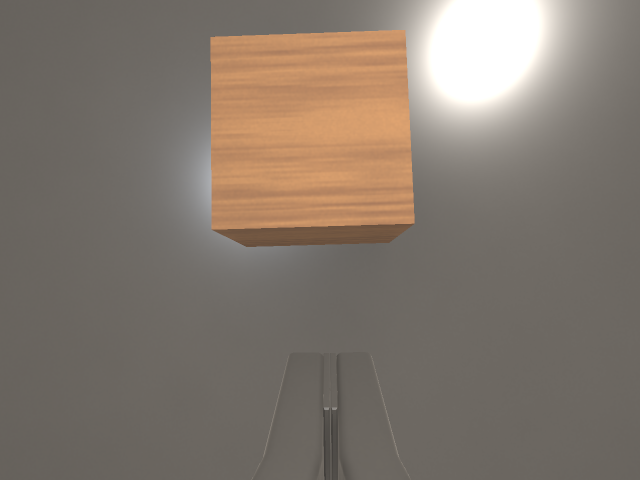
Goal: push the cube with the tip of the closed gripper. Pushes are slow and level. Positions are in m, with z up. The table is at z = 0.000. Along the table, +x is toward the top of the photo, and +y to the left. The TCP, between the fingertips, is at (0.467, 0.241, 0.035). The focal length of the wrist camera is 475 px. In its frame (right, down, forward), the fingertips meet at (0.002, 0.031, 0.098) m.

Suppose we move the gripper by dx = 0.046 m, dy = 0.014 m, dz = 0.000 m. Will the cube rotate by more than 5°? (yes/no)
yes

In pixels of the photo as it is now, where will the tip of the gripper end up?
(263, 172)

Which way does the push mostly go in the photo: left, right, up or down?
up
